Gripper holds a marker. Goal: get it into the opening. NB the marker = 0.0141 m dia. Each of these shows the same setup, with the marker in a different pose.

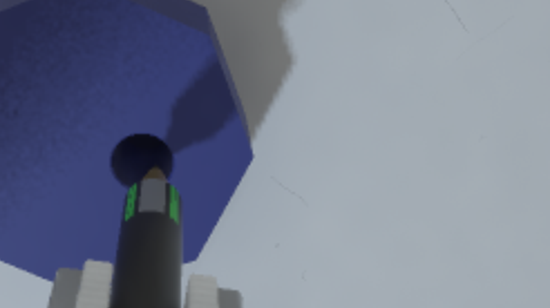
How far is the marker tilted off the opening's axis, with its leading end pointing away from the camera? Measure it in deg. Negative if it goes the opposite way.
0

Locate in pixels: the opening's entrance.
[142, 162]

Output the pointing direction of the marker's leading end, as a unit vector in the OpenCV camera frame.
[0.09, -0.45, 0.89]

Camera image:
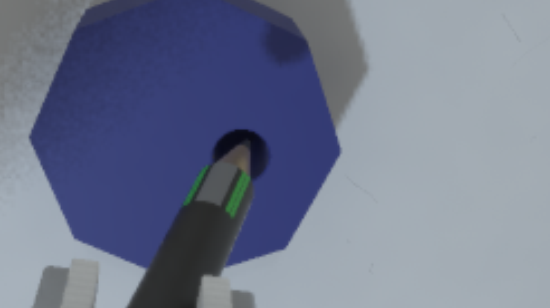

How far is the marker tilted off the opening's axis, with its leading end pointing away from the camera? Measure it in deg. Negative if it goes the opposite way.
-6

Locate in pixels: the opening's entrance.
[241, 156]

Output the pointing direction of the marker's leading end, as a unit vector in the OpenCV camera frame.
[0.37, -0.55, 0.75]

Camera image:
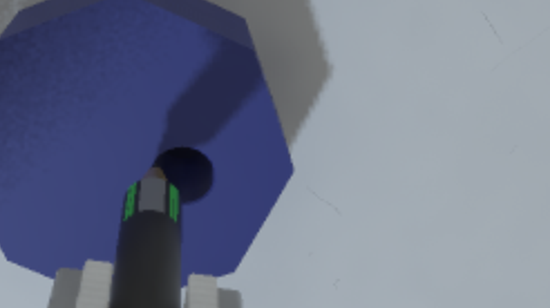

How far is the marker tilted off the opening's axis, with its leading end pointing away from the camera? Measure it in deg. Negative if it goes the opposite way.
0

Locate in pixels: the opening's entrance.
[182, 176]

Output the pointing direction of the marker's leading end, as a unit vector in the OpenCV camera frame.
[0.09, -0.46, 0.88]

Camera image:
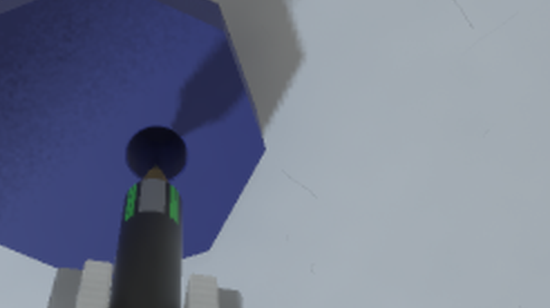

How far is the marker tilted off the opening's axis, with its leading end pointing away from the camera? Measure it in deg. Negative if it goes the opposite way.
0

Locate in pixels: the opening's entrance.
[157, 155]

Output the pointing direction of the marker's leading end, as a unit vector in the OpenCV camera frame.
[0.09, -0.45, 0.89]

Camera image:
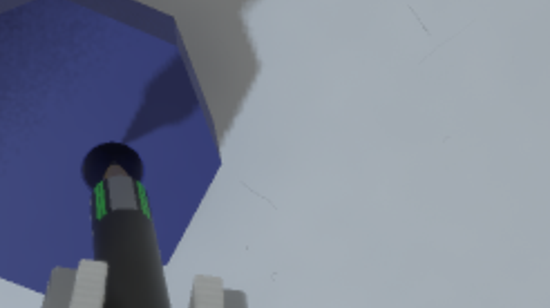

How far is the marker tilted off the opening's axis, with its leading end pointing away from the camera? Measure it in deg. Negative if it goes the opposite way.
0

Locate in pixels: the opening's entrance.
[113, 170]

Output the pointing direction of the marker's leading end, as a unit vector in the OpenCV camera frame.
[-0.04, -0.46, 0.88]

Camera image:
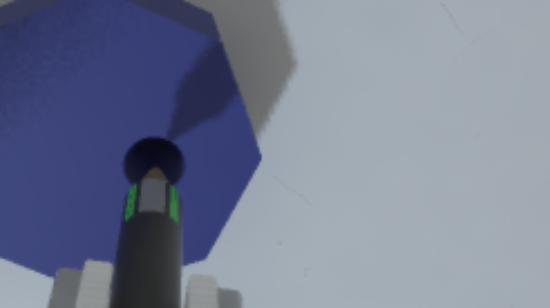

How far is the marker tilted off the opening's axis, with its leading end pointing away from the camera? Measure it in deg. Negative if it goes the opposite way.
0

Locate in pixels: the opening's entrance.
[154, 165]

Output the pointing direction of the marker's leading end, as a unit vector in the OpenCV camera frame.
[0.09, -0.45, 0.89]

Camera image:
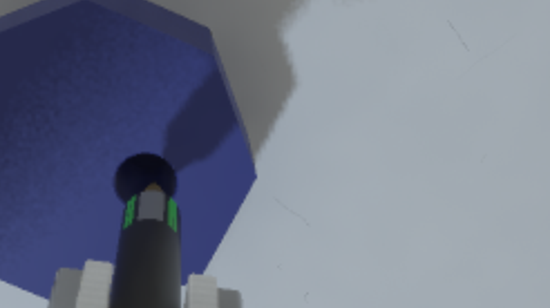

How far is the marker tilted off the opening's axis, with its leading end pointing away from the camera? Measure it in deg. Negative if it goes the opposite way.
2

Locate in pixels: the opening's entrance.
[145, 182]

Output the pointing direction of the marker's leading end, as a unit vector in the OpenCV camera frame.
[0.09, -0.39, 0.92]

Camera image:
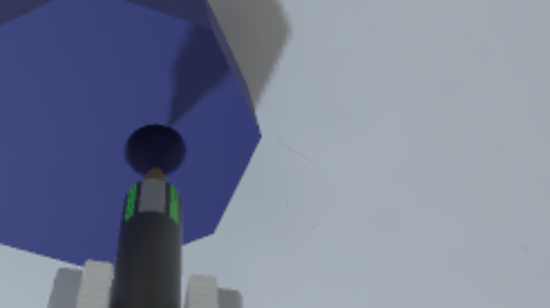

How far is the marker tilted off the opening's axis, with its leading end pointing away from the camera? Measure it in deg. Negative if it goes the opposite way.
8

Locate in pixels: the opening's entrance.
[155, 151]

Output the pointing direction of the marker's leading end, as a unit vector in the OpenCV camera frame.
[0.09, -0.45, 0.89]
